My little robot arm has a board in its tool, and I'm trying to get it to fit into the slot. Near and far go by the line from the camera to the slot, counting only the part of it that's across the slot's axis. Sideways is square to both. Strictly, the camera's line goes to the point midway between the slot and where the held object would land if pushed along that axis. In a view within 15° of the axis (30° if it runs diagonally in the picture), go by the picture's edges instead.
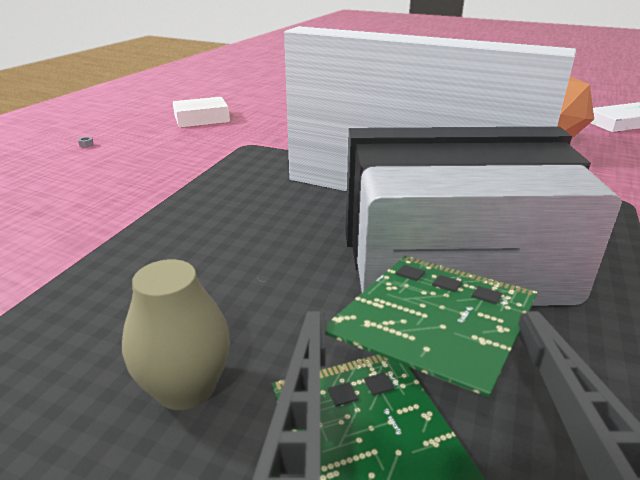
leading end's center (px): (466, 274)
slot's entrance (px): (456, 251)
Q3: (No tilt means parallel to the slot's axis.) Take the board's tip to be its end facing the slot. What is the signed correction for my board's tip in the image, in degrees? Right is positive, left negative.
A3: -24°
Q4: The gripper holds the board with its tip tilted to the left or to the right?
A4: The tip is tilted to the right.
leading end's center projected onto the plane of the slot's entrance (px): (456, 251)
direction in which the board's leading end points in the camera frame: [0.52, -0.32, 0.79]
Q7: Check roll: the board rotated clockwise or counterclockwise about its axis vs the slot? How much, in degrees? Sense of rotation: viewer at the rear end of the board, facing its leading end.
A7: 0°
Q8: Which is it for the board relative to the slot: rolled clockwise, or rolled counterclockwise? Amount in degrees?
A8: 0°
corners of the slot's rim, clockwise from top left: (393, 249), (520, 248), (518, 252), (393, 254)
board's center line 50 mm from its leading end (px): (416, 337)
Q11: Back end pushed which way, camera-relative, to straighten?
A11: Away from the camera.
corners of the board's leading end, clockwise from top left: (406, 255), (535, 291), (534, 295), (405, 259)
